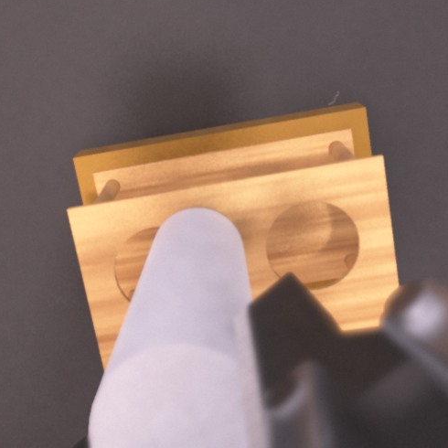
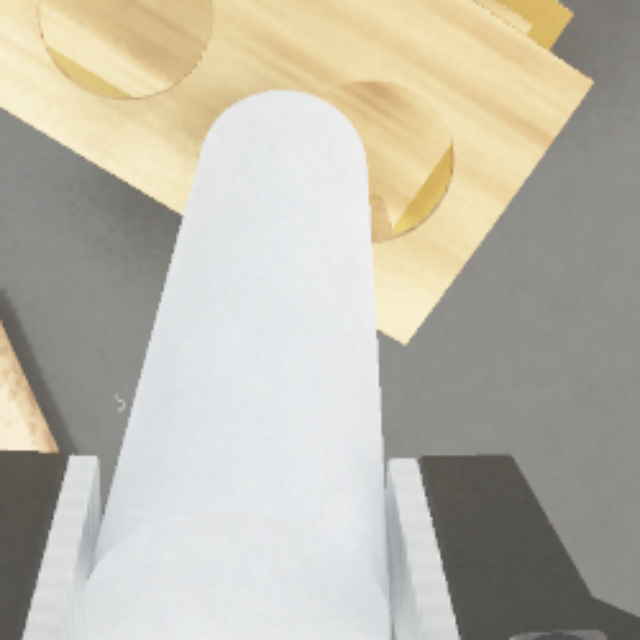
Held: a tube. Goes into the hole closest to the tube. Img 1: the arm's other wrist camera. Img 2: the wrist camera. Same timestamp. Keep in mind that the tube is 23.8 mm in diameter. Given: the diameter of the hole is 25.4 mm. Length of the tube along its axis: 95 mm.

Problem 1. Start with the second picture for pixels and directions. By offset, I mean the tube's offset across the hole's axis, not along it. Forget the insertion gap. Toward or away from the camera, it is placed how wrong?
Too much toward the camera
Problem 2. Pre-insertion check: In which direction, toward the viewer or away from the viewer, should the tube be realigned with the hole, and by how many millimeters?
Away from the viewer, 3.7 mm
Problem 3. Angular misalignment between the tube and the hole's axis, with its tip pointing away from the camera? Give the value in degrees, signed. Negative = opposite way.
-4
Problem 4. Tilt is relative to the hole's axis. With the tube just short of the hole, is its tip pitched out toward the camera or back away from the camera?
Out toward the camera
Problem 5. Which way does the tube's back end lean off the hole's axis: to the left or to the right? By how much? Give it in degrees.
left, 4°
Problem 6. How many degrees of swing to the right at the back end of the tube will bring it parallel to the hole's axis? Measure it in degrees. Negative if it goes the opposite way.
+4
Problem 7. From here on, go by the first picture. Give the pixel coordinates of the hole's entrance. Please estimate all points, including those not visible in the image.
(160, 271)
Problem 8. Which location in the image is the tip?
(198, 251)
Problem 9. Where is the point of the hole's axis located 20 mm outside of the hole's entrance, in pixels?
(155, 300)
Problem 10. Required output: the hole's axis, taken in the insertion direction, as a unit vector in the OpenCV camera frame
[0.01, -0.23, 0.97]
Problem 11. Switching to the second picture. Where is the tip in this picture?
(283, 167)
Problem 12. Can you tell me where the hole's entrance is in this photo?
(369, 163)
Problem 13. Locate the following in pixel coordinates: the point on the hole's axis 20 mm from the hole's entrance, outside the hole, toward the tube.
(382, 209)
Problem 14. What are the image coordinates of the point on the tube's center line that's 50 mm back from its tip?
(265, 344)
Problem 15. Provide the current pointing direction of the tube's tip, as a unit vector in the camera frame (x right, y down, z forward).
[0.06, -0.35, 0.94]
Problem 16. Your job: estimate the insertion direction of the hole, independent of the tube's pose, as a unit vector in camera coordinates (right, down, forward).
[0.00, -0.28, 0.96]
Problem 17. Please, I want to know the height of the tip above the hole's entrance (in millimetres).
5.7 mm
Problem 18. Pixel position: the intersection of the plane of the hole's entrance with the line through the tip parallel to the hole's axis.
(282, 155)
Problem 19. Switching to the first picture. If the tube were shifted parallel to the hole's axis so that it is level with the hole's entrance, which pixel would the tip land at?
(198, 244)
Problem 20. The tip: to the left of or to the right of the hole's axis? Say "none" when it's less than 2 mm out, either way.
right
